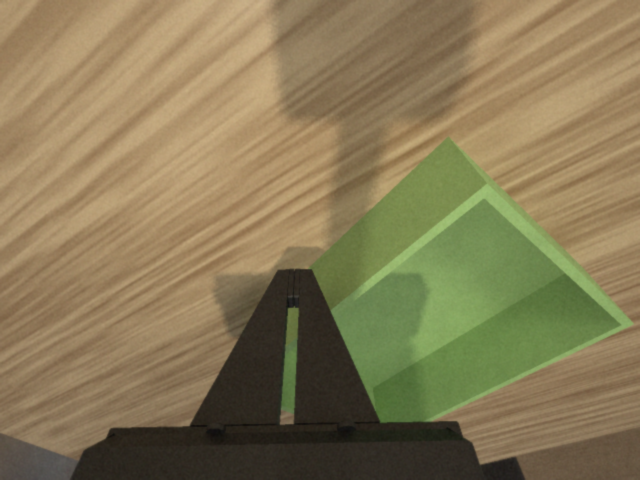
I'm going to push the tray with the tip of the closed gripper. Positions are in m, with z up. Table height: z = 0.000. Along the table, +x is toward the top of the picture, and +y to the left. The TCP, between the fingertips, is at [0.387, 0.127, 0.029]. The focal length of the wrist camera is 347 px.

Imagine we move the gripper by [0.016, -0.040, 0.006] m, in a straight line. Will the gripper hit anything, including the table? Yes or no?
Yes

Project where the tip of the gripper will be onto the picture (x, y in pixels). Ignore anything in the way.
[389, 255]

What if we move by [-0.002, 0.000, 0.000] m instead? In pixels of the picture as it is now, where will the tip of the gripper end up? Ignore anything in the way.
[295, 277]

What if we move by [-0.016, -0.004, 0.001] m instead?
[304, 300]

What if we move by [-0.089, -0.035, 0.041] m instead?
[367, 454]

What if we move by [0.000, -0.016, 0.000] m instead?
[330, 273]

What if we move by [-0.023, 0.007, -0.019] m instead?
[285, 280]

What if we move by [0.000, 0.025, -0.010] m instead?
[243, 260]

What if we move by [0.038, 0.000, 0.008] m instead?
[289, 213]
